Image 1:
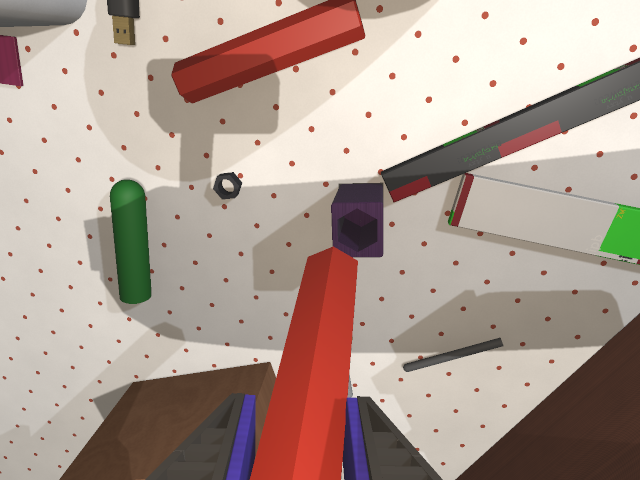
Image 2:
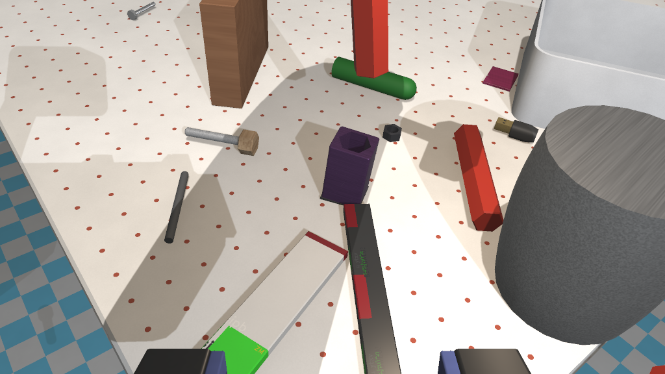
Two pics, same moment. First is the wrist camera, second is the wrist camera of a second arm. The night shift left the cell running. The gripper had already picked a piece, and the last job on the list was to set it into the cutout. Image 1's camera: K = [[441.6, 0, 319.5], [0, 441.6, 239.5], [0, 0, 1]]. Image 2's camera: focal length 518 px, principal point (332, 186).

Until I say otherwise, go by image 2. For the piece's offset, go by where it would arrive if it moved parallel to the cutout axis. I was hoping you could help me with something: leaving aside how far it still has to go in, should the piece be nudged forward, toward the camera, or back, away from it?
forward
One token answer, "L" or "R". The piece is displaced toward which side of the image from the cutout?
R
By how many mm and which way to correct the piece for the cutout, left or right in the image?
1.0 mm left
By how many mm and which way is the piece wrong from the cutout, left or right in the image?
1.0 mm right
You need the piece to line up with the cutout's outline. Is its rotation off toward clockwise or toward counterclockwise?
It's off toward clockwise.
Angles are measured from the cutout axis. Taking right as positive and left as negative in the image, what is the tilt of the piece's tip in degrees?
12°
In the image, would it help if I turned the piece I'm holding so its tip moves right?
No
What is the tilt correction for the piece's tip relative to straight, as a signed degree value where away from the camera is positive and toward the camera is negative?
+2°
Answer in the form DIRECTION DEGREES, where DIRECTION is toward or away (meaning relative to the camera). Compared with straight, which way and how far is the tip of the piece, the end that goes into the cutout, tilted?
toward 2
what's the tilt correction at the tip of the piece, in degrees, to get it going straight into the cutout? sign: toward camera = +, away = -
-2°
